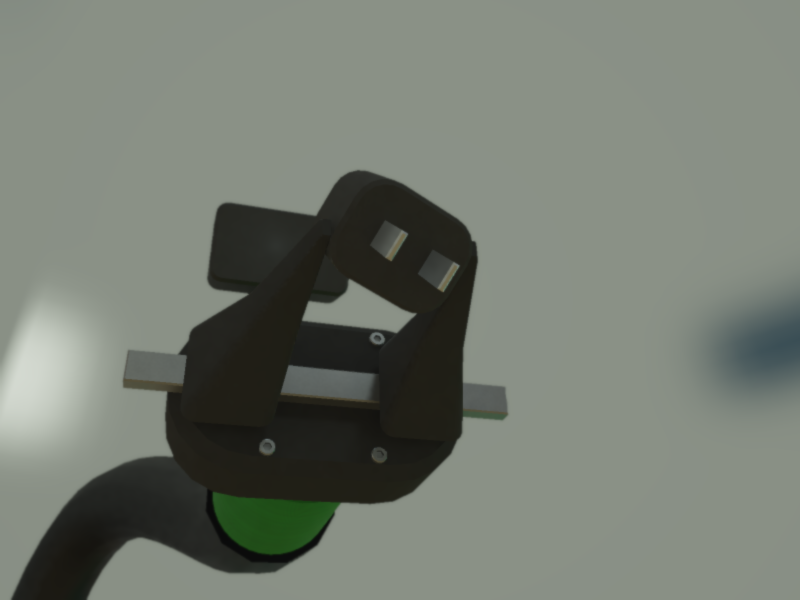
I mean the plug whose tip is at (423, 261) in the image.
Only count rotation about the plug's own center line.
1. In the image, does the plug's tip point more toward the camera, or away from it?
Toward
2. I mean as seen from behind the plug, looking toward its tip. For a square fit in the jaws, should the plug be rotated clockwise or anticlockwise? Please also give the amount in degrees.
Clockwise, 22°
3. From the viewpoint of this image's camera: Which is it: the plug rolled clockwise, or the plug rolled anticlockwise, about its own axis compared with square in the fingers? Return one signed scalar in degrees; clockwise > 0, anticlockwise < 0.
22
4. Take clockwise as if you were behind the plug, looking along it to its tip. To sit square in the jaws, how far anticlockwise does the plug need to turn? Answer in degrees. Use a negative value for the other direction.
-22
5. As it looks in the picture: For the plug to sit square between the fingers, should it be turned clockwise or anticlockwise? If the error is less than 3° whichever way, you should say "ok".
Anticlockwise
